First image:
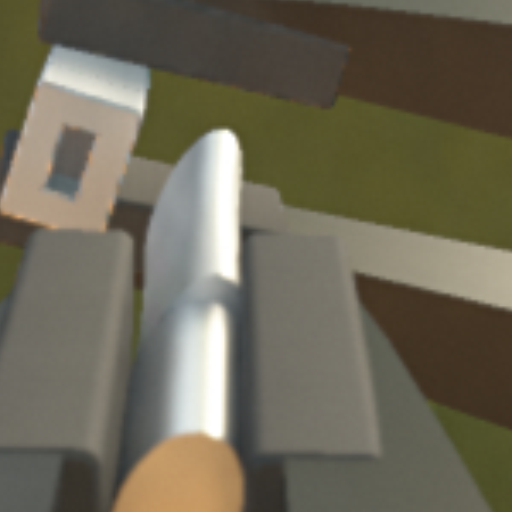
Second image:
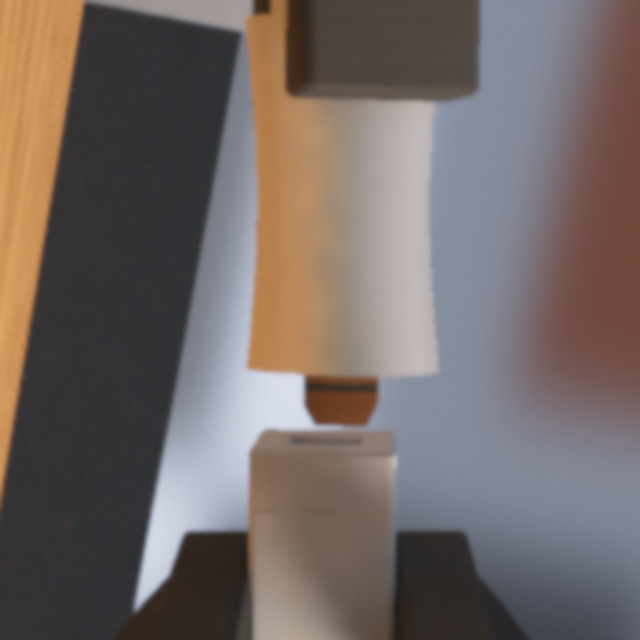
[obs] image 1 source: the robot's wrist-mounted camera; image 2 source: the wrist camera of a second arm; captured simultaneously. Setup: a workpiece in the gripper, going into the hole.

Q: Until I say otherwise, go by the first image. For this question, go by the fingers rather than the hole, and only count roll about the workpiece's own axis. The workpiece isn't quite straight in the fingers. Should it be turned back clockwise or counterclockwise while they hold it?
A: It should be turned back counterclockwise, 19 degrees.

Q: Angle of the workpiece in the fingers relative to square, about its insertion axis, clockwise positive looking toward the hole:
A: +19°

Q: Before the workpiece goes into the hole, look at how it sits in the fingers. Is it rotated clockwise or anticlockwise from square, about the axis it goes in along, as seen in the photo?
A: It's rotated clockwise from square.

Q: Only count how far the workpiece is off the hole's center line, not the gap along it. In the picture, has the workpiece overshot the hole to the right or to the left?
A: It has overshot to the right.

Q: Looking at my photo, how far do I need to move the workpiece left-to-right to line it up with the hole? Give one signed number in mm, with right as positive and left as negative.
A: -13.2 mm

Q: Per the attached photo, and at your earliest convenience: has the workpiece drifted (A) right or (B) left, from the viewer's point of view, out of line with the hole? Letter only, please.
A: A
